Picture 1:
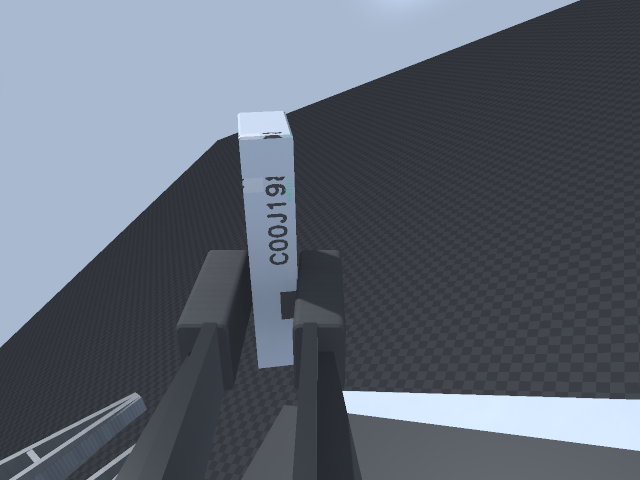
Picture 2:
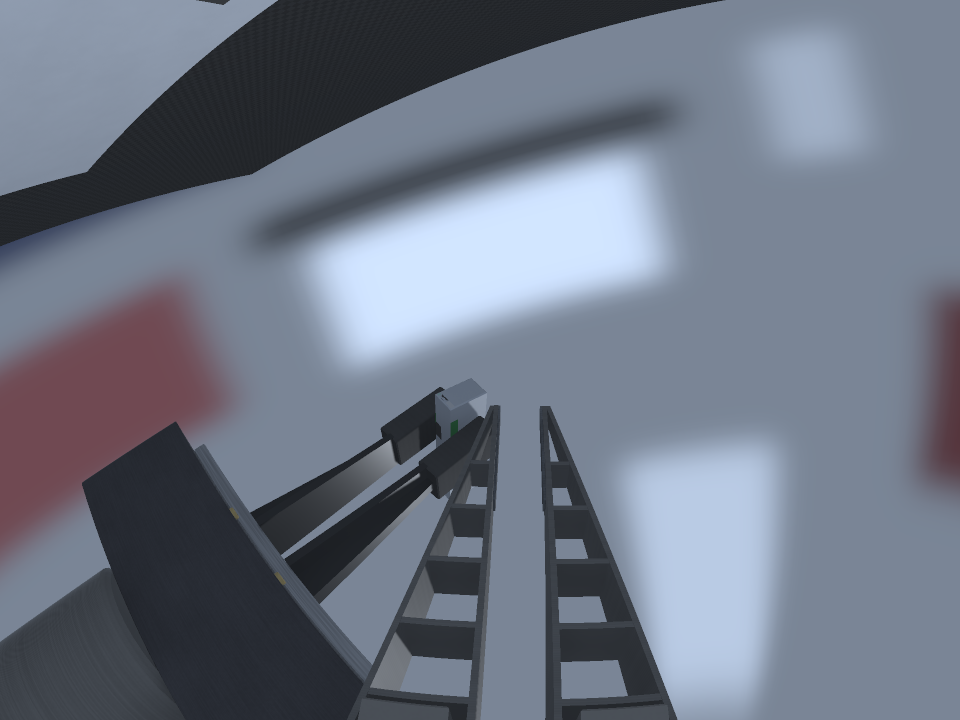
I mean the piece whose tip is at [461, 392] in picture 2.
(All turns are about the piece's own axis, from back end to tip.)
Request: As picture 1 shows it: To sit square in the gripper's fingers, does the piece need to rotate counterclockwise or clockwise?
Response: Clockwise
